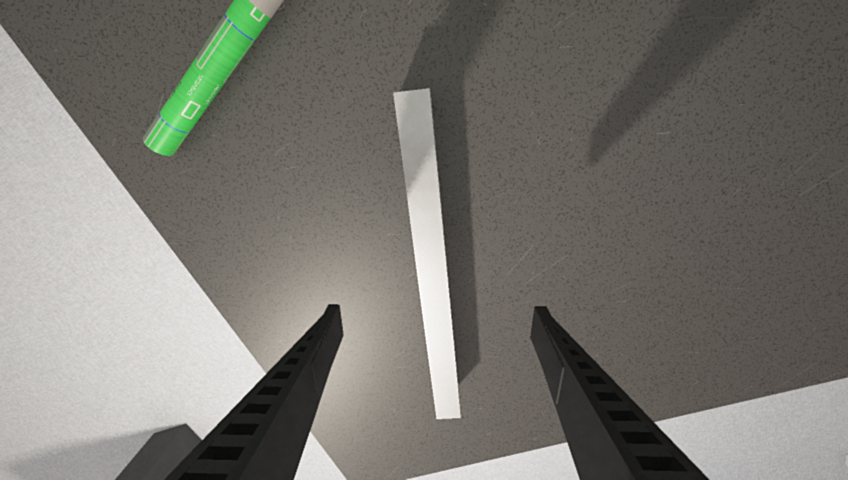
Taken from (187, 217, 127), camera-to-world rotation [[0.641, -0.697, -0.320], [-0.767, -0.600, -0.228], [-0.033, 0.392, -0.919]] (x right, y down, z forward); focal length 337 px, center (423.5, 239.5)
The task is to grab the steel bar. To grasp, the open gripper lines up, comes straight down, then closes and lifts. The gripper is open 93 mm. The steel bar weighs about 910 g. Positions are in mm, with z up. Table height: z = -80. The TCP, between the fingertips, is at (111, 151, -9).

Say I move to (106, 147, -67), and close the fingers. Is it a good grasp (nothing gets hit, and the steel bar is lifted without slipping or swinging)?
Yes
